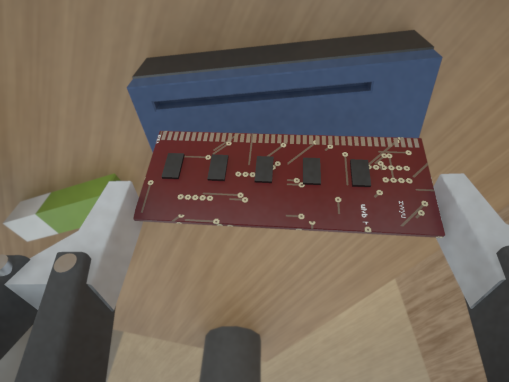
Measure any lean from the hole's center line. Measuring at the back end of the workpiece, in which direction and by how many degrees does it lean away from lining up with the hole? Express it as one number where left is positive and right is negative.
+4°

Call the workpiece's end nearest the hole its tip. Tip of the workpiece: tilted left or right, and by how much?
Right by 4°

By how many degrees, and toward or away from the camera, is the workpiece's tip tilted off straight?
16 degrees, toward the camera.

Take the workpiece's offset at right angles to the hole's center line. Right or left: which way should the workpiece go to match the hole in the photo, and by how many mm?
Left, 9 mm

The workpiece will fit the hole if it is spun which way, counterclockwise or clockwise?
counterclockwise
